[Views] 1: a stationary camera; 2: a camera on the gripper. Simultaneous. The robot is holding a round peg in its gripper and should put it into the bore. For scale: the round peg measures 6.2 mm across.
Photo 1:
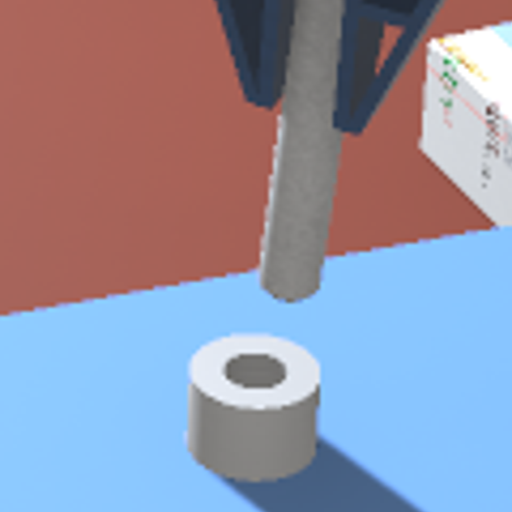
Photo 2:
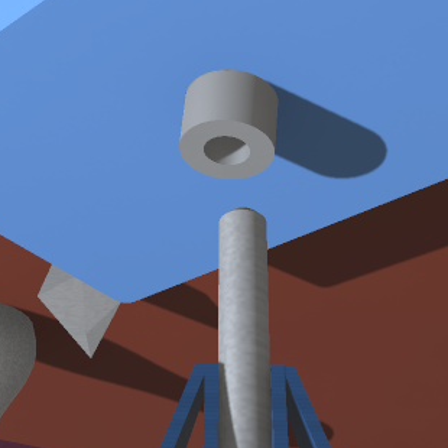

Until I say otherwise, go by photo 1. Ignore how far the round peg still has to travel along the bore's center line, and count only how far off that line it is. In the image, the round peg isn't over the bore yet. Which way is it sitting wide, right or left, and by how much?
Right, 2.8 mm
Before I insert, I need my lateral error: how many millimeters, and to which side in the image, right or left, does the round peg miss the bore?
2.8 mm, right
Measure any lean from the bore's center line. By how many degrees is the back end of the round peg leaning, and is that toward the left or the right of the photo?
4°, toward the right.
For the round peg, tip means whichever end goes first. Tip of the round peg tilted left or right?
Left
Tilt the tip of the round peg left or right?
Right
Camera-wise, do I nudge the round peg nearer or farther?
farther
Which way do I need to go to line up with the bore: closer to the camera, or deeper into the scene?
Deeper into the scene.
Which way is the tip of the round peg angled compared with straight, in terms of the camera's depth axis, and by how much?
Away from the camera, 2°
